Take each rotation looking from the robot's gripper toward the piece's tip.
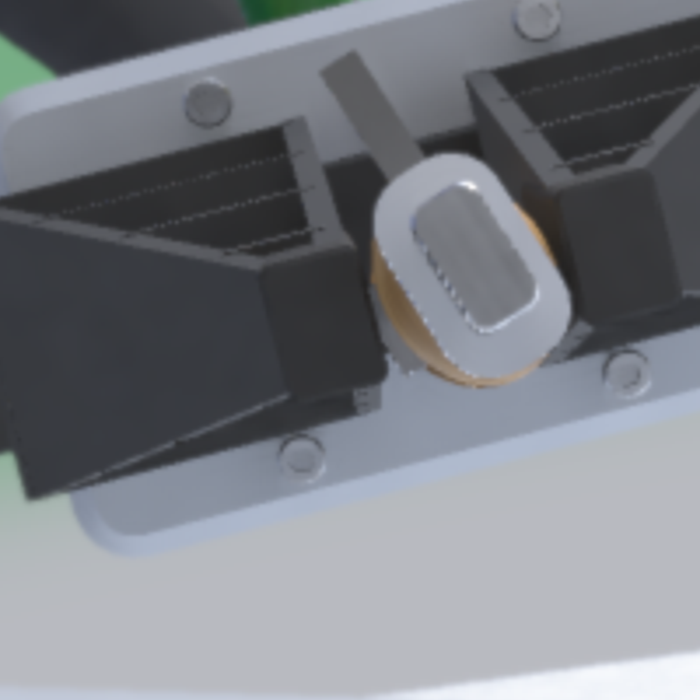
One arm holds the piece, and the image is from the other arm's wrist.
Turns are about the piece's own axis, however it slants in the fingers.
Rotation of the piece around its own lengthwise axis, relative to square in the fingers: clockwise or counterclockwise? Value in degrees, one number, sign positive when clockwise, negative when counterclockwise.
18

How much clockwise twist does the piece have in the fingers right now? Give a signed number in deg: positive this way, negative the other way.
18
